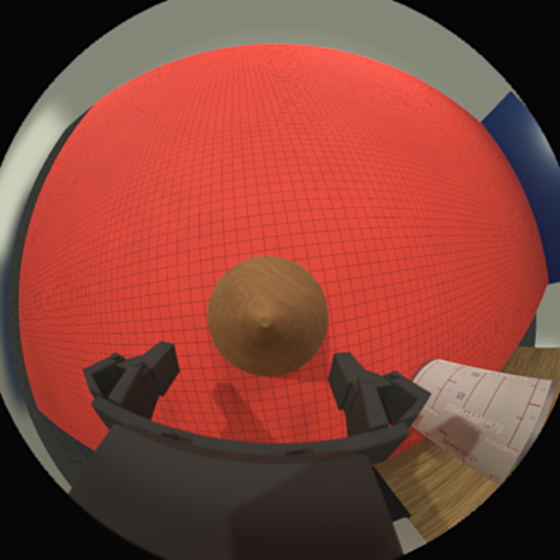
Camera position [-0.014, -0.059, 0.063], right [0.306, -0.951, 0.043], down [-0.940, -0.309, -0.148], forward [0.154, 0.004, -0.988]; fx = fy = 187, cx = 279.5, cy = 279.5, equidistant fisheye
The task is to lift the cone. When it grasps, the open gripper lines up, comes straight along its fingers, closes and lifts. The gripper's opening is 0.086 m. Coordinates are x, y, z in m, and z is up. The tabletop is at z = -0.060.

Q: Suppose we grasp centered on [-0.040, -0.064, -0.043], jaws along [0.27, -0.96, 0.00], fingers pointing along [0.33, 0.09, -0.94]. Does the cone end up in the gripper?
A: No
